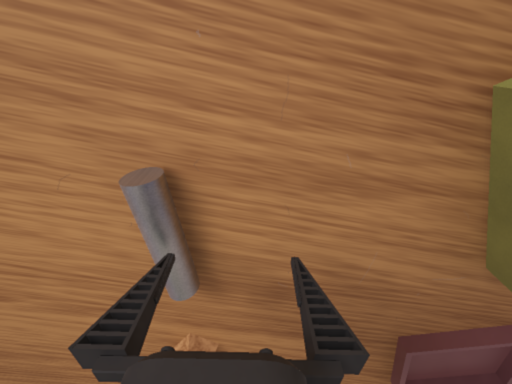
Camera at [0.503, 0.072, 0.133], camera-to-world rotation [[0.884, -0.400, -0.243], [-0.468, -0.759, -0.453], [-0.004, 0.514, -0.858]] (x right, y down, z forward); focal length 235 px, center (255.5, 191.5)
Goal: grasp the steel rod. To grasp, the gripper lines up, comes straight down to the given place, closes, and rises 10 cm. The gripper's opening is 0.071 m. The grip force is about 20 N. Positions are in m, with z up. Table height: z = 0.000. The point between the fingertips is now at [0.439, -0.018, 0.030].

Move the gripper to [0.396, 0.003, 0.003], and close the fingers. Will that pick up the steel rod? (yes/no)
yes

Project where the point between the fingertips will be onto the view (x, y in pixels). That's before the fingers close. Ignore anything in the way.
[170, 231]

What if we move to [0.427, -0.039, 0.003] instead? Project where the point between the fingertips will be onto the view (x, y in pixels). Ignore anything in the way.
[237, 254]

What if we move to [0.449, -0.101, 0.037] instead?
[300, 331]

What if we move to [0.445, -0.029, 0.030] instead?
[249, 266]

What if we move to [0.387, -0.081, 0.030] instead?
[217, 330]

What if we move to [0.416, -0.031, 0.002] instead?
[218, 251]
